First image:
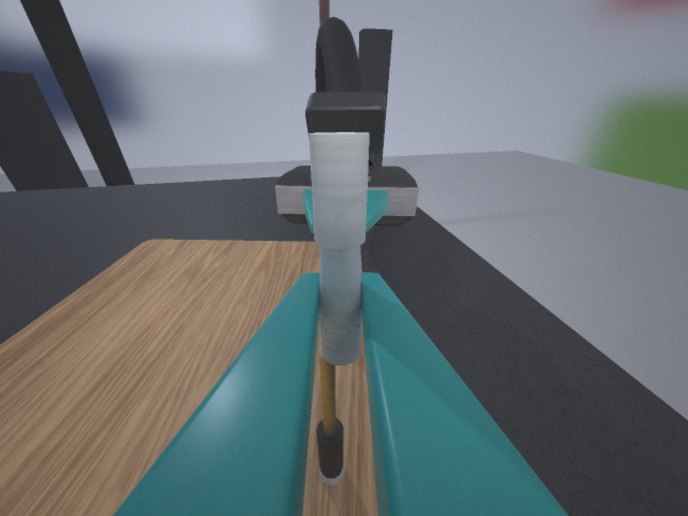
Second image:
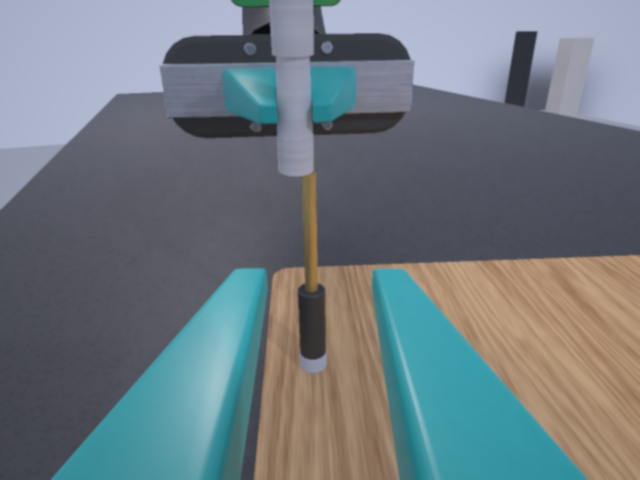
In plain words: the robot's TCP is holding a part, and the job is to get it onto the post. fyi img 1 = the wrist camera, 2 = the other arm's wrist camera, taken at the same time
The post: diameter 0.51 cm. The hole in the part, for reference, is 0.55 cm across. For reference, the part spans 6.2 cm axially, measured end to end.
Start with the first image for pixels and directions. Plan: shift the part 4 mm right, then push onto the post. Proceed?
Not yet. That move goes the wrong way. Tilt the part's top 5 degrees toward the camera, pivoting on its lower end. Shift the part 4 mm left. Then push it straight on.
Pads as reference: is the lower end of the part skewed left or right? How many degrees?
0 degrees
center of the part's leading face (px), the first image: [340, 350]
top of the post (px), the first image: [326, 352]
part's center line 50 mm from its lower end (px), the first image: [339, 190]
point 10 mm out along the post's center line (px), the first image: [325, 329]
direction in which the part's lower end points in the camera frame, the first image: [0.01, 0.90, 0.44]
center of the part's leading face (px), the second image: [296, 170]
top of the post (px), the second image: [308, 171]
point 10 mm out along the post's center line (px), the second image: [307, 143]
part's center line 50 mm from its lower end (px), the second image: [291, 10]
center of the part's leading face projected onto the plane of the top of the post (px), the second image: [296, 172]
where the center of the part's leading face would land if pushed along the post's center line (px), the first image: [340, 351]
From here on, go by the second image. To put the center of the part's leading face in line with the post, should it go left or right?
right
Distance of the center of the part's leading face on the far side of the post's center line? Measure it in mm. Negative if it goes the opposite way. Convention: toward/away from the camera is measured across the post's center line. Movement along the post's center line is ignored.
0
